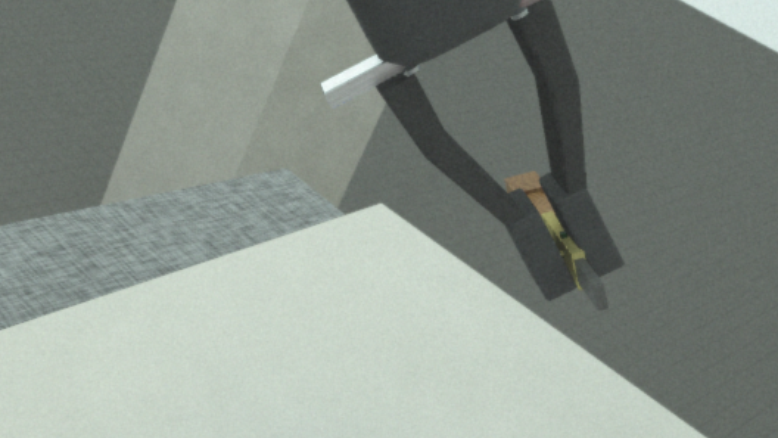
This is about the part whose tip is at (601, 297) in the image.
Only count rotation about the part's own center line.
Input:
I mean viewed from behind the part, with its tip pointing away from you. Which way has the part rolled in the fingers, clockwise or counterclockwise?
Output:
counterclockwise

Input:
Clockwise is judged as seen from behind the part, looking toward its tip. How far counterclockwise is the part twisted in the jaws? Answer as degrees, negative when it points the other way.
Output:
14
